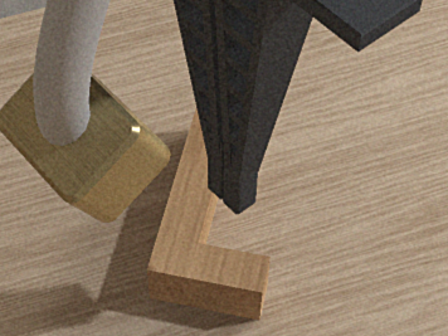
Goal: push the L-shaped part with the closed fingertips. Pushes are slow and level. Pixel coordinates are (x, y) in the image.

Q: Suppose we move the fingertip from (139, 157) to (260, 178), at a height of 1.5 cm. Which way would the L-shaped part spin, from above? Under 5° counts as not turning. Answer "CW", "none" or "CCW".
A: CW
